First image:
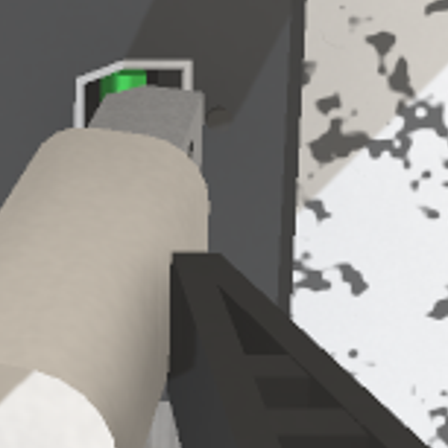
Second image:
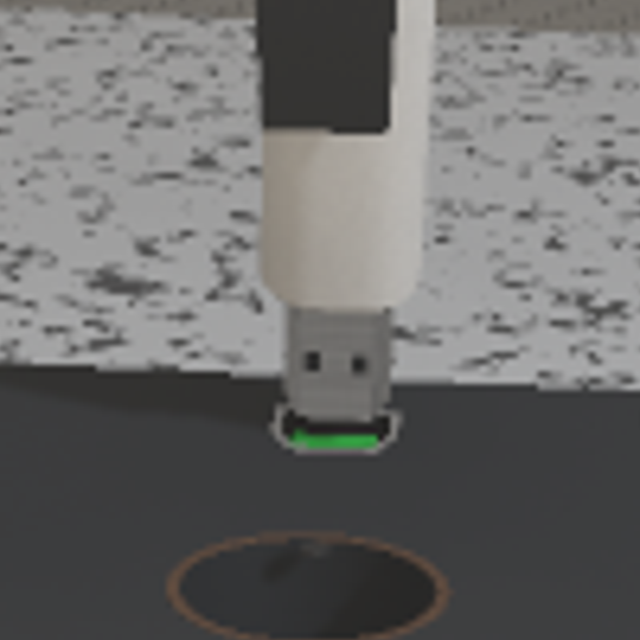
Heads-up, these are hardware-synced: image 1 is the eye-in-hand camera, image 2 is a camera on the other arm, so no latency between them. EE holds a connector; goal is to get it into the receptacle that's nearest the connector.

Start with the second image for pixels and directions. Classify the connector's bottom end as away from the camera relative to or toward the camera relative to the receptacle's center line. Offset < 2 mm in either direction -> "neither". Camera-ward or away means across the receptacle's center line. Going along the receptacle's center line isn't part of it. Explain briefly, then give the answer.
The second image: tip at (337, 390), receptacle at (334, 430)
The first image: tip at (153, 134), receptacle at (132, 118)
Let g be the gap along the axis, d the offset away from the second image's camera, and s the offset to the right in the second image
s ≈ 0.1 mm
In the second image it looks 3.0 mm out along the axis: 0.93 g + 0.36 d = 3.0
In the first image it looks 1.1 mm across the axis (right is positive): 0.97 d - 0.26 s = 1.1
Solving: g = 2.8 mm, d = 1.2 mm
Final answer: neither

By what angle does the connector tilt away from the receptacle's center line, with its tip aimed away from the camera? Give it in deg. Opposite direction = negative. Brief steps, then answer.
If it were straight, the connector would be seen about 70° from end-on
It's seen about 50° from end-on
Its rear end leans 70 - 50 = 20° toward the camera, so its tip points away from the camera
Final answer: 20

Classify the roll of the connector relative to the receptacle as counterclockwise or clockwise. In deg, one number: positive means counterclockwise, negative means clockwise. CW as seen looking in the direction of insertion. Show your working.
Across its tip, its midline runs from (285, 387) to (389, 394)
Matched to the receptacle, that would run from (285, 387) to (389, 394)
So it's rolled about 0°
Final answer: 0
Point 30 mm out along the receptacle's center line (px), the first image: (201, 331)
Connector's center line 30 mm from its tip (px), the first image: (49, 356)
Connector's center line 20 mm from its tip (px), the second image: (344, 177)
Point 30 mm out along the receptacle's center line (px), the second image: (343, 47)
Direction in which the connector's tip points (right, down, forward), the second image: [-0.11, 0.84, 0.53]
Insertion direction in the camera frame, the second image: [-0.06, 0.97, 0.22]
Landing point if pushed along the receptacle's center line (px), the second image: (336, 424)
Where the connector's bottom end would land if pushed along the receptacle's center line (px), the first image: (148, 119)
